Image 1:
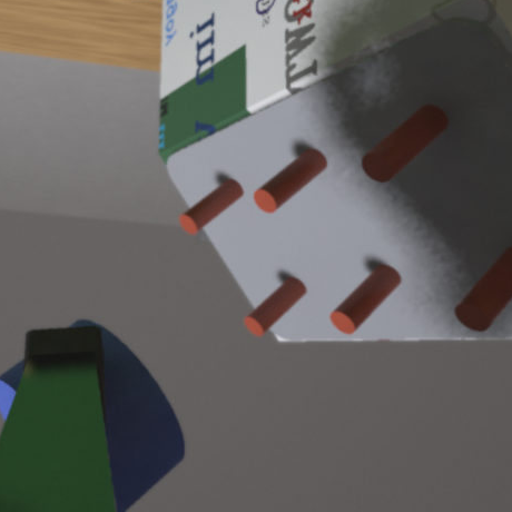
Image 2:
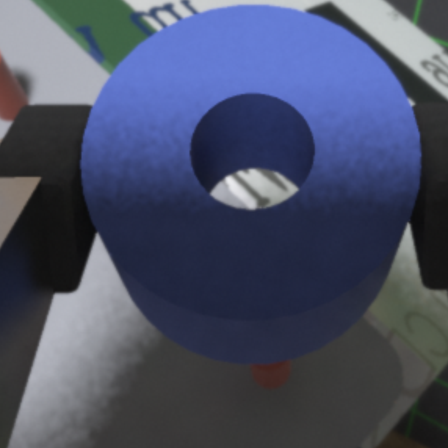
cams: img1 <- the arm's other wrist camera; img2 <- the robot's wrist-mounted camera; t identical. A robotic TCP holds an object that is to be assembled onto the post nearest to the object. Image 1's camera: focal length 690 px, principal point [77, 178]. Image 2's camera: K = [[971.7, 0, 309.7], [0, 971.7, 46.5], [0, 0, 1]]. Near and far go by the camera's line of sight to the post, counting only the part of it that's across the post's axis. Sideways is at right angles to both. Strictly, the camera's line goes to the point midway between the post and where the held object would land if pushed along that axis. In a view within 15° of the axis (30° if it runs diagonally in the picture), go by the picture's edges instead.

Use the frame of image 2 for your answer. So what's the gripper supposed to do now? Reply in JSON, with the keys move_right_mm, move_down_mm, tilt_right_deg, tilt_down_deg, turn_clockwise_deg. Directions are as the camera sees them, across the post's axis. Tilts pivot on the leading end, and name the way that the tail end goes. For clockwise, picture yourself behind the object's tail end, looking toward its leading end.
{"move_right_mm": -0.2, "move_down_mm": -0.2, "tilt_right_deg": -1, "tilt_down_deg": 2, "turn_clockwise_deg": 0}
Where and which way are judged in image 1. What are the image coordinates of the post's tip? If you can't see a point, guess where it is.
[377, 167]
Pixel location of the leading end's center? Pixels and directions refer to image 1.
[125, 389]
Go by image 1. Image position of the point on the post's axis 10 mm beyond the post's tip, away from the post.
[351, 189]
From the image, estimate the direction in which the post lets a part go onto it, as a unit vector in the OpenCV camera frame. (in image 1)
[0.75, -0.50, 0.44]
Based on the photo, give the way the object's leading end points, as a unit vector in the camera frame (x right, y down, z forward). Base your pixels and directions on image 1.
[0.77, -0.47, 0.43]
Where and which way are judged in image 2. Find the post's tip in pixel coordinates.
[268, 347]
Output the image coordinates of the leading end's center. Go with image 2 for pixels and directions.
[255, 217]
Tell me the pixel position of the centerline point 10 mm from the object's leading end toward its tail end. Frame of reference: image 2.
[254, 182]
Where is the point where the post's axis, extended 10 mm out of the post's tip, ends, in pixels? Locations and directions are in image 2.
[267, 337]
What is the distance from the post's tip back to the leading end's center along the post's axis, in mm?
79.7
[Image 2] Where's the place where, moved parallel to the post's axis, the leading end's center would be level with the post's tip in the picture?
[270, 348]
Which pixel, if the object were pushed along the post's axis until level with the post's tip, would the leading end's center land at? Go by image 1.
[378, 167]
